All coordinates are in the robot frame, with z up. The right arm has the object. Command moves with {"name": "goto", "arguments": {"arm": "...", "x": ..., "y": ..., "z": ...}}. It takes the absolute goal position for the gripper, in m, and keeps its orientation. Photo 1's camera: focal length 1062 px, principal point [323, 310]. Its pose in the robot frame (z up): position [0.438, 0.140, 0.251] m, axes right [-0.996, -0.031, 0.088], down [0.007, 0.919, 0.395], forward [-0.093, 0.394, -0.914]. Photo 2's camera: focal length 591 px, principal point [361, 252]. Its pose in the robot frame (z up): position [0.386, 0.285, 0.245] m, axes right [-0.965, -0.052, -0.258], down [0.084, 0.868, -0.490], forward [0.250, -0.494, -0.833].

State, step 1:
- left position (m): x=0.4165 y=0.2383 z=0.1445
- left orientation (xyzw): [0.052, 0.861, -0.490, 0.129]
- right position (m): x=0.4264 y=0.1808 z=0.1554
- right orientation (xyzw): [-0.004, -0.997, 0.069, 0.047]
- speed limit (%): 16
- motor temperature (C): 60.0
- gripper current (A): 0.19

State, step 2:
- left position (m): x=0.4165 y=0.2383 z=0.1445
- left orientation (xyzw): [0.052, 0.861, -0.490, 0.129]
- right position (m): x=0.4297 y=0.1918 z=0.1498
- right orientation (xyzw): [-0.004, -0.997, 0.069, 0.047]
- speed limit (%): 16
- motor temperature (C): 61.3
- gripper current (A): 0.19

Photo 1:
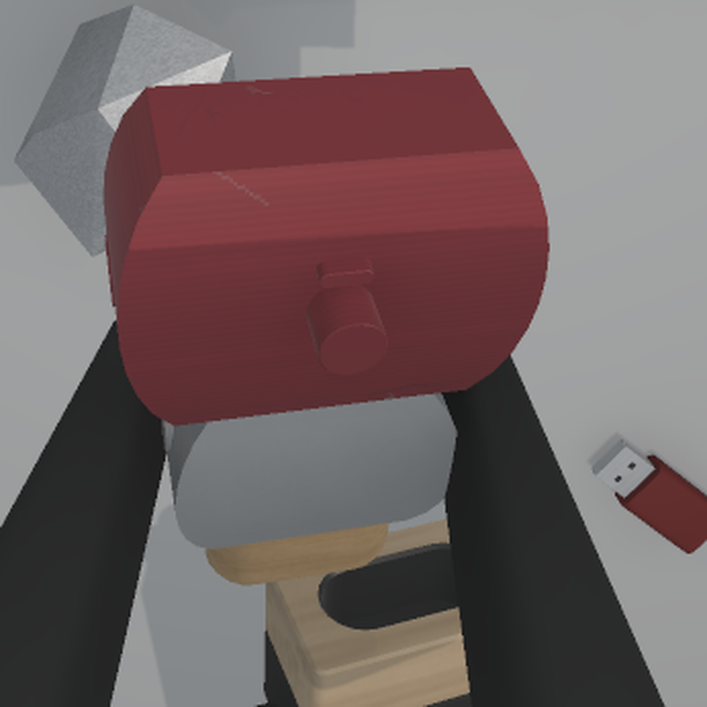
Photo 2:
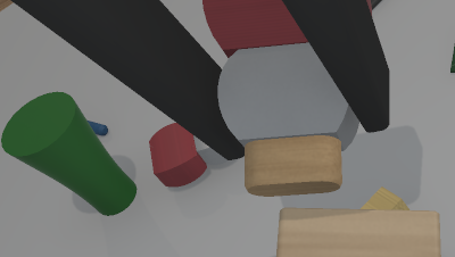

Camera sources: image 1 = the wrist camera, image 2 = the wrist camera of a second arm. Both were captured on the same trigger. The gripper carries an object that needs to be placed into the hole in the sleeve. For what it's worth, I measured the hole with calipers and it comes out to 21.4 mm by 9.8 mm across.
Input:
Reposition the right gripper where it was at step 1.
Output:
{"name": "goto", "arguments": {"arm": "right", "x": 0.4264, "y": 0.1808, "z": 0.1554}}
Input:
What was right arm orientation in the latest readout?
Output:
[-0.004, -0.997, 0.069, 0.047]
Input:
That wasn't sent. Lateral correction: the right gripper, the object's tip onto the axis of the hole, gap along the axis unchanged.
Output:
{"name": "goto", "arguments": {"arm": "right", "x": 0.4158, "y": 0.1915, "z": 0.1472}}
